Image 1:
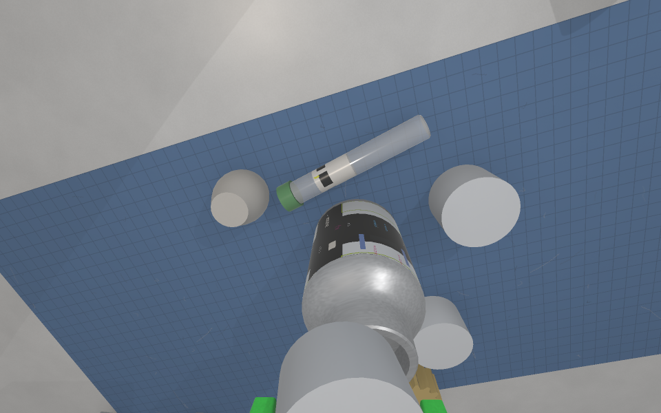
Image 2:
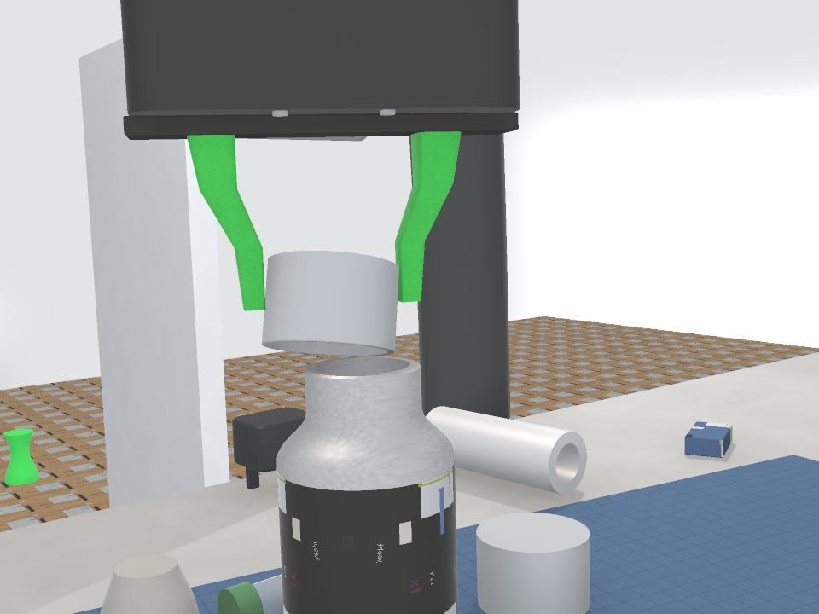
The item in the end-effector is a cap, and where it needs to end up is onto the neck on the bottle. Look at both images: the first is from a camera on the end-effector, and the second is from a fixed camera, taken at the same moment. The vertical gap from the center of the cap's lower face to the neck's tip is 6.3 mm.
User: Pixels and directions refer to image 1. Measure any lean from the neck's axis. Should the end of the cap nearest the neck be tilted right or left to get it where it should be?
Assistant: right

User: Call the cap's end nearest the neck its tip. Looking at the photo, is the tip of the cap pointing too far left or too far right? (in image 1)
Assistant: It's pointing too far left.

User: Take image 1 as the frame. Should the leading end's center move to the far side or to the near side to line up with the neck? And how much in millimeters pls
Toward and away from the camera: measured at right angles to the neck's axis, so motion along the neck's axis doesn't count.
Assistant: 1.7 mm to the far side

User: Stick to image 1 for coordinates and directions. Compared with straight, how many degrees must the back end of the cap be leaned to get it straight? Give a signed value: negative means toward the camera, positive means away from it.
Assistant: +14°

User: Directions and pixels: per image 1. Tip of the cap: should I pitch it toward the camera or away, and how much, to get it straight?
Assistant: Toward, 14°
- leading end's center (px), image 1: (339, 376)
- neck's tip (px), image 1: (368, 365)
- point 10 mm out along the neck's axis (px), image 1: (370, 389)
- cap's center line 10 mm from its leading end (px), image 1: (343, 397)
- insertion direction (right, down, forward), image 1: [0.04, -0.38, 0.93]
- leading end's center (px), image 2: (328, 349)
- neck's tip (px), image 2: (362, 365)
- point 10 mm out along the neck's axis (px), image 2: (361, 336)
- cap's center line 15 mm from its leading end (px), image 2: (331, 305)
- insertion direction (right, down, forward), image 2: [0.03, 0.99, 0.11]
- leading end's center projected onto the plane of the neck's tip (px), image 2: (329, 367)
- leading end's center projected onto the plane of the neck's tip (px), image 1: (339, 362)
